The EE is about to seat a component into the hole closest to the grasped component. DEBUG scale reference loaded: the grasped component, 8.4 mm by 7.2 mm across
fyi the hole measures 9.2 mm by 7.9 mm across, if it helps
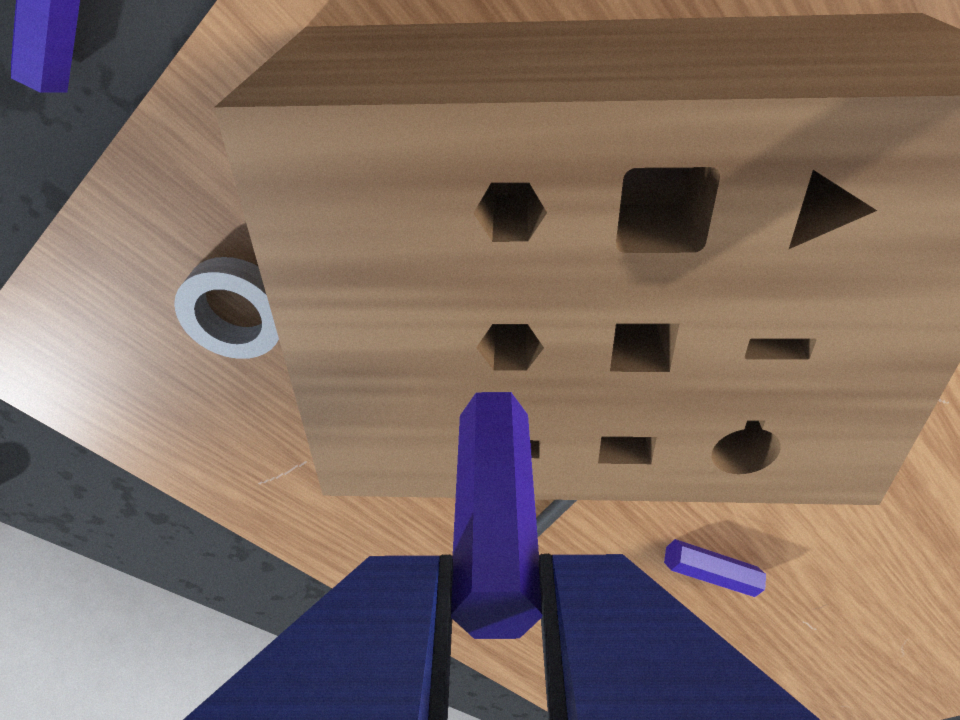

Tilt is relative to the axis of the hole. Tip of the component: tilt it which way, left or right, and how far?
2° to the right
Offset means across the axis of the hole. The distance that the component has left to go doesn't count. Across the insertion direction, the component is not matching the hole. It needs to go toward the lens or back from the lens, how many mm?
Toward the lens, 1.7 mm.
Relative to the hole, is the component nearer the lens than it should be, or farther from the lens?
Farther
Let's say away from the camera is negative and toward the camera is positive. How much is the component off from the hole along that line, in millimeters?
-1.7 mm
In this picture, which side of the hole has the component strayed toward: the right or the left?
It has strayed toward the left.
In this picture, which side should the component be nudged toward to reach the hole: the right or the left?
It should be nudged toward the right.
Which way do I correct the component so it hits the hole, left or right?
right
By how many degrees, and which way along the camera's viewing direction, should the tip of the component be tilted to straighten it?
3° toward the camera
